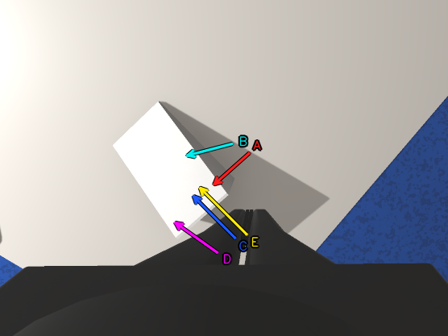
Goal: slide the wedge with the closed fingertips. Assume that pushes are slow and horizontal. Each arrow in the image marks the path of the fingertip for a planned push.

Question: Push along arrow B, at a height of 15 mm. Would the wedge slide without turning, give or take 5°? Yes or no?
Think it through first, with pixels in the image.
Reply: The push goes from [232, 143] to [187, 155].
In the image, it goes mostly left.
The center of mass is at [181, 177].
The push's line passes above the center of mass.
Pushing left, above the center of mass, turns it counterclockwise.
Answer: No
